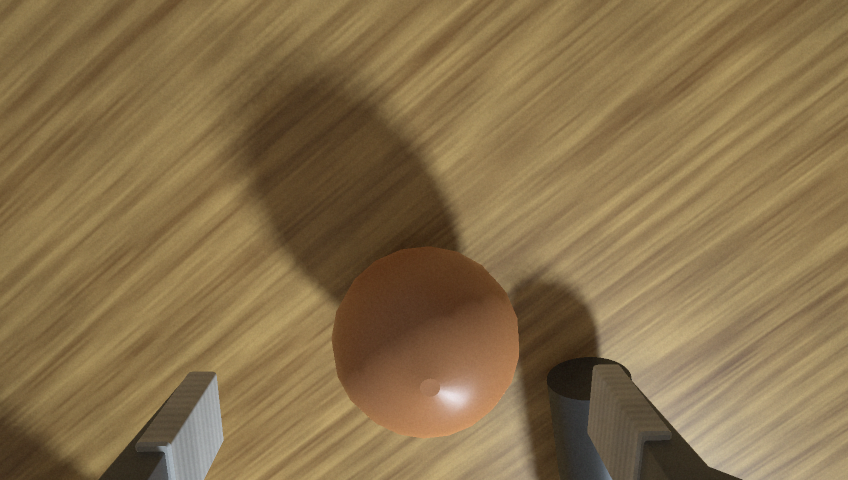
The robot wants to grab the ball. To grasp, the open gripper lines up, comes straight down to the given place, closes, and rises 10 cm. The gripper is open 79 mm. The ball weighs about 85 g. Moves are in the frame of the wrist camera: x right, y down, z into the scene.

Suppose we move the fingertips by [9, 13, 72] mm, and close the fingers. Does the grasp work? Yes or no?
Yes

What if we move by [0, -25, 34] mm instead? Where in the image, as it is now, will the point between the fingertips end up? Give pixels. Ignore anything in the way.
[410, 277]

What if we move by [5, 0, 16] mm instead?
[428, 383]

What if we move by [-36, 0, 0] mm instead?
[239, 403]

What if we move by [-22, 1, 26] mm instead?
[326, 377]

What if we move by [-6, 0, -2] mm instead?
[378, 405]

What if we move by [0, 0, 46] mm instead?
[411, 358]
